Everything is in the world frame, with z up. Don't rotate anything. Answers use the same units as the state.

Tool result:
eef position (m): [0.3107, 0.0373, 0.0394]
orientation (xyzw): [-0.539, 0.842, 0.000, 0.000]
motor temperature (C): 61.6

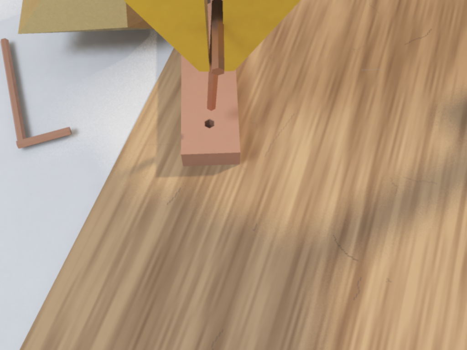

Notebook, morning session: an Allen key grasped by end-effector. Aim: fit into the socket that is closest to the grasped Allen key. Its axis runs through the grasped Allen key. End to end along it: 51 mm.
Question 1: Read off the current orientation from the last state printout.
[-0.539, 0.842, 0.000, 0.000]
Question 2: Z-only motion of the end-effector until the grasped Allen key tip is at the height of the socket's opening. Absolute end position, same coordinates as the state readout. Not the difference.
[0.3107, 0.0373, 0.0289]
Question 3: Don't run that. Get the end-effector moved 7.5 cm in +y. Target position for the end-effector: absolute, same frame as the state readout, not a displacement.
[0.3107, 0.1123, 0.0394]
